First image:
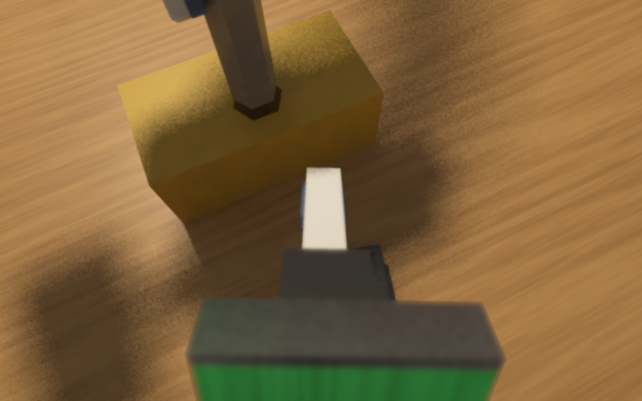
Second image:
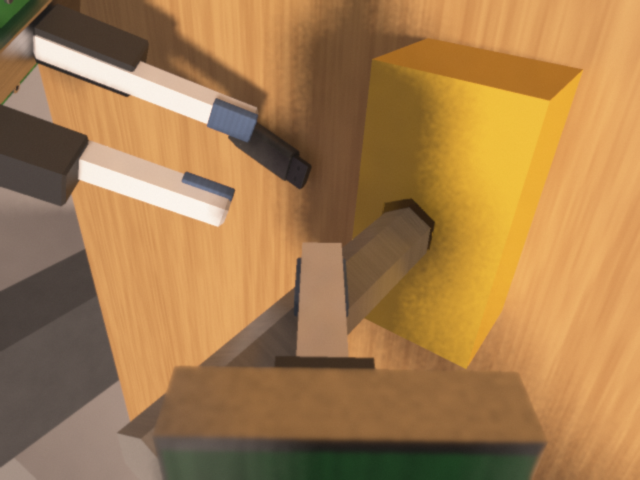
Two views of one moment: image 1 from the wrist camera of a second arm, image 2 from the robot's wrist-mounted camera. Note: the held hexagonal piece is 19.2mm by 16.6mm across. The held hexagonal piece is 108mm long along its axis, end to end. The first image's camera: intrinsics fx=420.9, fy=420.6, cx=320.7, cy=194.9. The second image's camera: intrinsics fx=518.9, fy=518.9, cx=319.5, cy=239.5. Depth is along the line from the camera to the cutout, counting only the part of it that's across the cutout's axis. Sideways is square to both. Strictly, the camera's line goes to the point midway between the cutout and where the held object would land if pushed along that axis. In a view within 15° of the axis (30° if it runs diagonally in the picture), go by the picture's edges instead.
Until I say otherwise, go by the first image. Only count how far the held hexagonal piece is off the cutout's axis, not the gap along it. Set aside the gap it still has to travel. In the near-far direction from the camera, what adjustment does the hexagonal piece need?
Move it nearer the camera.
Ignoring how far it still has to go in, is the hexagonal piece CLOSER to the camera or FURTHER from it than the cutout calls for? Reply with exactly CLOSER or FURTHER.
FURTHER
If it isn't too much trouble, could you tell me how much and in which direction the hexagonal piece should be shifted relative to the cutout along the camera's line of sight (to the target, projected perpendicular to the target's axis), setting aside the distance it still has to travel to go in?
1.5 mm toward the camera
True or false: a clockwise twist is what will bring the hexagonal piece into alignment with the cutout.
True
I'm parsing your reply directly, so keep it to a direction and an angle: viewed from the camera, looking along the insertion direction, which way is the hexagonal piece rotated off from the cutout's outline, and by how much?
counterclockwise 2°
